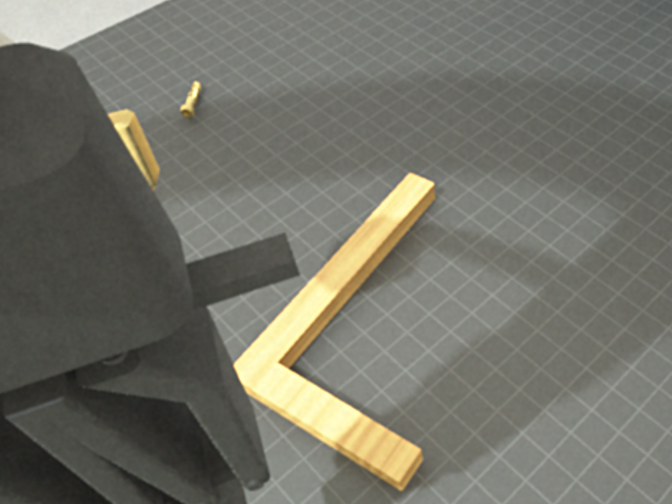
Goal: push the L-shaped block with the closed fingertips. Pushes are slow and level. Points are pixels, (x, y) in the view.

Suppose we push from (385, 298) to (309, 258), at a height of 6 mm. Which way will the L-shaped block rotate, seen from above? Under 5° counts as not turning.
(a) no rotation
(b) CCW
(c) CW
b
